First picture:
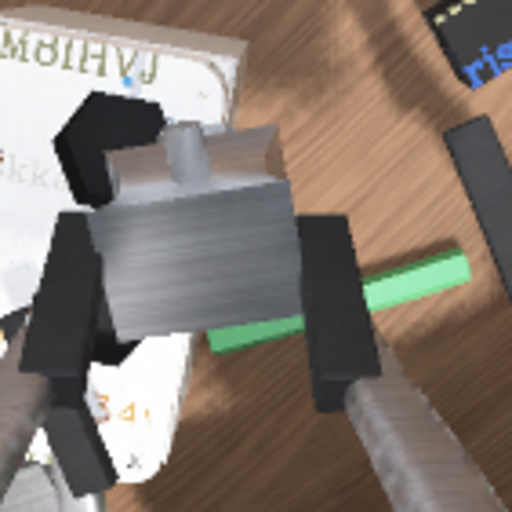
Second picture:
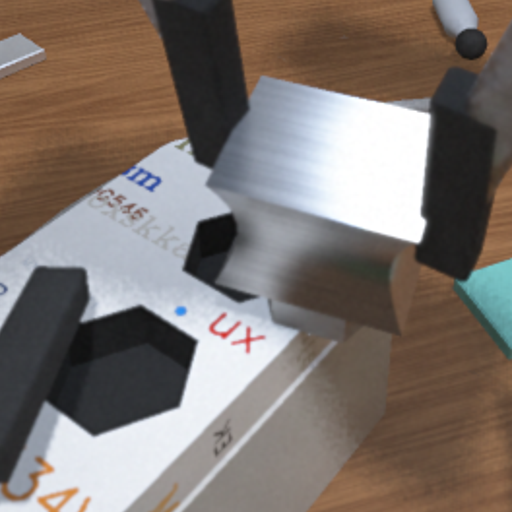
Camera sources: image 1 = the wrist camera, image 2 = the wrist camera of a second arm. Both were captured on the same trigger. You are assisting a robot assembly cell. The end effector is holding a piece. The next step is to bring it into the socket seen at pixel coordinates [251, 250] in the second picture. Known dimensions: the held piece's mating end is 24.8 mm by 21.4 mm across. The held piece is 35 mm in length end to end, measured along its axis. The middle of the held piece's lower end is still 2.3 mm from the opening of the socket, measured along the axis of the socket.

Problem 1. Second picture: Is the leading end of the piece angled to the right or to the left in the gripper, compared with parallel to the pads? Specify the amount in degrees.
0°
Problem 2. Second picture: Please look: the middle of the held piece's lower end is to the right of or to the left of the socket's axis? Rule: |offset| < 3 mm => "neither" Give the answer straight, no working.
right
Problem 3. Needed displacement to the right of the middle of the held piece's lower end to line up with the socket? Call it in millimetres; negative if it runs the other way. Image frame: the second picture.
-13
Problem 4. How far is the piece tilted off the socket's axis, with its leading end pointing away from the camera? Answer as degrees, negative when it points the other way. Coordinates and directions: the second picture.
11
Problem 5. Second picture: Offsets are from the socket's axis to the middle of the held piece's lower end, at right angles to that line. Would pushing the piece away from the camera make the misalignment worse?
No
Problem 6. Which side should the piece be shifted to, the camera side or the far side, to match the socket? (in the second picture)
The far side, 11 mm.
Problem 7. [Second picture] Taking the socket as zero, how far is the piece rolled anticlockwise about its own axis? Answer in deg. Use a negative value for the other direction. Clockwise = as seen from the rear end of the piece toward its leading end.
19
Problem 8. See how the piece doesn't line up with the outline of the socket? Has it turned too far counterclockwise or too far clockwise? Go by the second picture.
counterclockwise
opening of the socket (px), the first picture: [116, 154]
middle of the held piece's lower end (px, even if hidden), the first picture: [203, 177]
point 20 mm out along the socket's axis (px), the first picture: [93, 178]
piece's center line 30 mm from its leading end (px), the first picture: [200, 250]
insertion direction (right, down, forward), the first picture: [0.14, -0.10, 0.99]
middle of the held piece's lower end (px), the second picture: [326, 284]
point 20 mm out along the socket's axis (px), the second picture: [248, 165]
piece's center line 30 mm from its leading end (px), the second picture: [332, 173]
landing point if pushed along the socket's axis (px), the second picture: [325, 293]
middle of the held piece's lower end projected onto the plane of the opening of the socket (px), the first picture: [204, 174]
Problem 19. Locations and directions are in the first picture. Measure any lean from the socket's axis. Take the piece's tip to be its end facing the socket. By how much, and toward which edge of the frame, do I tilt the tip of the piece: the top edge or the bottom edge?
9° toward the bottom edge
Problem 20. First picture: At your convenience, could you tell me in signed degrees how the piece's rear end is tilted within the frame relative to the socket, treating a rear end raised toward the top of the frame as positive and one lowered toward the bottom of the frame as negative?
-9°
